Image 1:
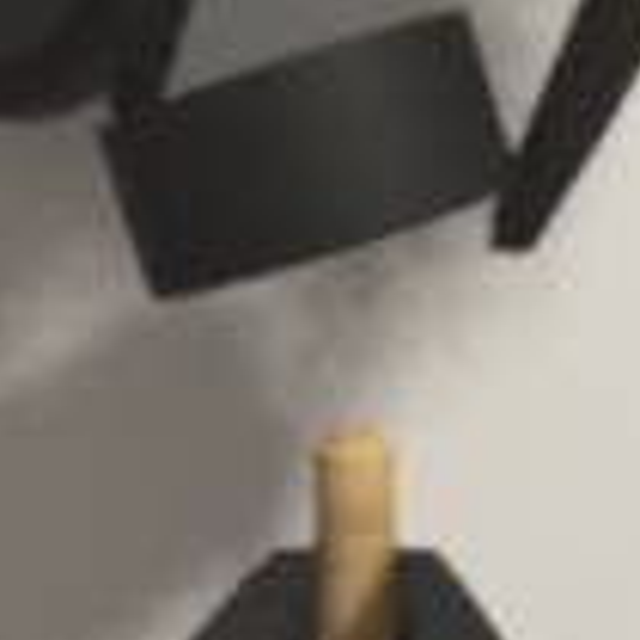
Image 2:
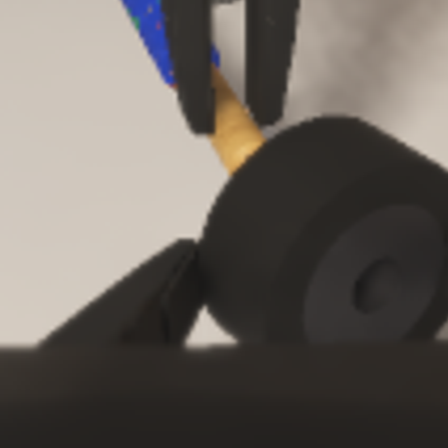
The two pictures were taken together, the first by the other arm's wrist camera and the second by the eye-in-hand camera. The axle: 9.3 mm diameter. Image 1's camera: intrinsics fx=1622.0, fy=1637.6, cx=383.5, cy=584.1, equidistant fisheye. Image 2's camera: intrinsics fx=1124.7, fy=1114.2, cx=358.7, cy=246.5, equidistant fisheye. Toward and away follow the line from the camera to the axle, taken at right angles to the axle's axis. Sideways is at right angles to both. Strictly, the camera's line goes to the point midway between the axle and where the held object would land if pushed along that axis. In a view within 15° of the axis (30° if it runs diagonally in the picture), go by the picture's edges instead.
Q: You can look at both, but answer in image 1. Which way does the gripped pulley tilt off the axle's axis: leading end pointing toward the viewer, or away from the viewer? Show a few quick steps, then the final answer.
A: If it were straight, the gripped pulley would be seen about 84° from end-on
It's seen about 86° from end-on
Its back end leans 86 - 84 = 2° away from the viewer, so its leading end points toward the viewer
Answer: Toward
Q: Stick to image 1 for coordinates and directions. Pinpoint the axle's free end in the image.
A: (355,430)
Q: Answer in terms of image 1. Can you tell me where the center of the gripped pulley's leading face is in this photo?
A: (335,239)
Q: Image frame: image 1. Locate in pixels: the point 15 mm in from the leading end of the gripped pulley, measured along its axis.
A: (293,108)
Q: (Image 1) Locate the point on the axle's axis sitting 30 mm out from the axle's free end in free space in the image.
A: (354,158)
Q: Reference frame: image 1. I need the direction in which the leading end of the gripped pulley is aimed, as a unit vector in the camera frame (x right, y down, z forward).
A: [0.30, 0.91, 0.28]
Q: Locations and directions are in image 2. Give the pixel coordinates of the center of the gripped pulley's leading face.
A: (303,231)
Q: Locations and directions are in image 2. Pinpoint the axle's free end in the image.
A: (255,170)
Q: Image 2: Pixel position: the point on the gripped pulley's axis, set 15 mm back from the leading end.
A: (358,272)
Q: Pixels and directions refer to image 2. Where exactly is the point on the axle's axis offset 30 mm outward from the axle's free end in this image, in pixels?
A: (307,254)
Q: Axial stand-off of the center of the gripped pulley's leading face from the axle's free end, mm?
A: 21.1 mm
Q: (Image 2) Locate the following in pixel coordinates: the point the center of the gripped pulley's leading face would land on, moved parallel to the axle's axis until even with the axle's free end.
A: (267,174)
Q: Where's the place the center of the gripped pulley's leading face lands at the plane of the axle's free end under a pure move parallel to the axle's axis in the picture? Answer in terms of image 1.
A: (336,428)
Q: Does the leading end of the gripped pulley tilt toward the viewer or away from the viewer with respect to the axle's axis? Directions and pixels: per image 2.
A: Toward
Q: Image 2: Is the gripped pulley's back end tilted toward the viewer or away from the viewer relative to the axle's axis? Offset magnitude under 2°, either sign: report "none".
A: Away
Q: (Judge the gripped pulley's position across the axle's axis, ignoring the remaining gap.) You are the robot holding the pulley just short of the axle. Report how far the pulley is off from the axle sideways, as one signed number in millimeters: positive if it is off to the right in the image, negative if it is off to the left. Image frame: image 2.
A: +1.4 mm
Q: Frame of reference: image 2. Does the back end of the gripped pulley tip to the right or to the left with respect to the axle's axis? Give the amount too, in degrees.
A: Right, 15°
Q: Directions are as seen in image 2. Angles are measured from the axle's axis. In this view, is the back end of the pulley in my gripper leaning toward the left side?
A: No
